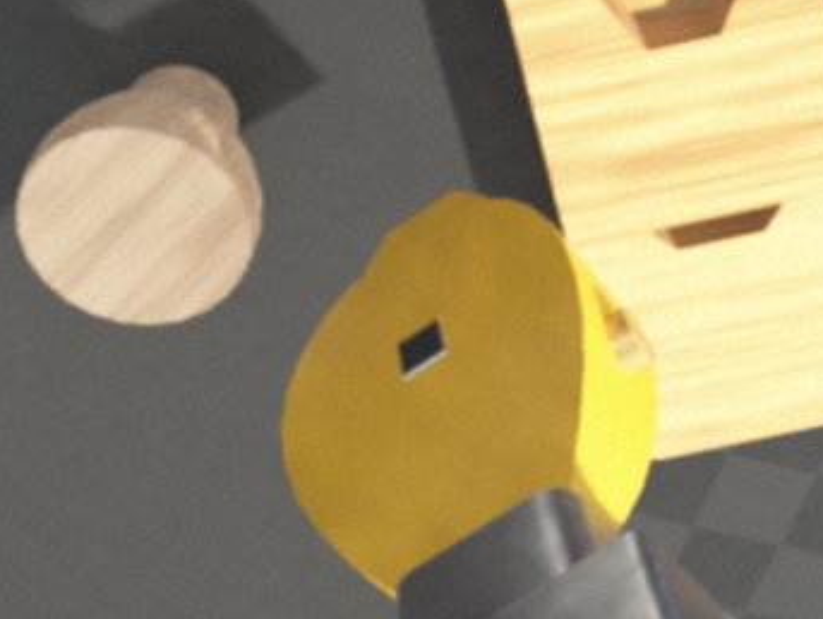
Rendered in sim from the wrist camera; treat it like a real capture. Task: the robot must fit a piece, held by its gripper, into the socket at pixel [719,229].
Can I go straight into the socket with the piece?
No. Tilt the piece's tail end 9 degrees left and 7 degrees to the near side, pivoting on its tip. Roll it 21 degrees clockwise, as seen from its tail end. Move the piece 26.6 mm right and 10.5 mm to the far side. Then guide it straight in.
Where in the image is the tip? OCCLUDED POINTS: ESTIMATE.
(424, 217)
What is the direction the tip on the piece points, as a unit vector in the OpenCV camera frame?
[-0.25, -0.57, 0.78]
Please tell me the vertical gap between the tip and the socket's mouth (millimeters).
9.6 mm
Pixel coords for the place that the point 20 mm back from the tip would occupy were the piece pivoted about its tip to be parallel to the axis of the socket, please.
(416, 349)
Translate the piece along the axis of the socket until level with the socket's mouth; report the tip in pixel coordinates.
(428, 167)
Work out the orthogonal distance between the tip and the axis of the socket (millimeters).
28.6 mm
